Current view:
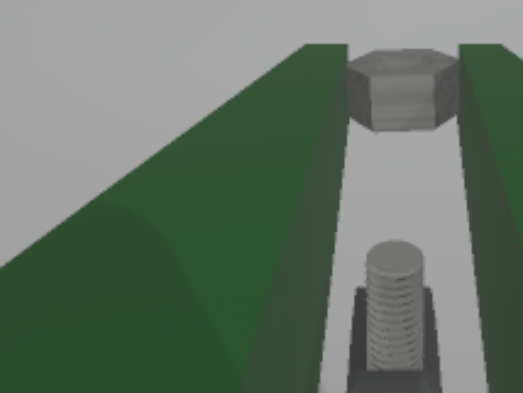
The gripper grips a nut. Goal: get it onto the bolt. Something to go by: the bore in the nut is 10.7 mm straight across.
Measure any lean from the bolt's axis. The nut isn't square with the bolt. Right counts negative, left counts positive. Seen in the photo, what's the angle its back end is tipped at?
2°

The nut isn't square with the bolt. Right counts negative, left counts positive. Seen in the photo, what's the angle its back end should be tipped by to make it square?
-2°

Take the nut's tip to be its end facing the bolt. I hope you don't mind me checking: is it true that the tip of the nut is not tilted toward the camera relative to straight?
No

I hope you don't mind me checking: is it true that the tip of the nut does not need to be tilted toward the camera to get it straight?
Yes

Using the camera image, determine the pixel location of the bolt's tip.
(394, 256)

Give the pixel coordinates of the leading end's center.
(404, 114)

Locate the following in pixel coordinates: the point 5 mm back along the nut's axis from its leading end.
(402, 83)

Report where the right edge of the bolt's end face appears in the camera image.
(423, 256)

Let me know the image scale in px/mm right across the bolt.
6.0

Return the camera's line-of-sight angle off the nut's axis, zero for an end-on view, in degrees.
71°

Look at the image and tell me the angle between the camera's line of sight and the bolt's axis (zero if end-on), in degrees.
55°

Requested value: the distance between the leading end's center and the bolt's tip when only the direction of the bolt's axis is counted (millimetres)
26.1 mm

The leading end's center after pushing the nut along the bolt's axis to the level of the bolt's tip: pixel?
(403, 258)

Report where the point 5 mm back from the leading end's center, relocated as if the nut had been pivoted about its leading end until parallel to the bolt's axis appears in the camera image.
(404, 84)

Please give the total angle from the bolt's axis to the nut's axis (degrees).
7°
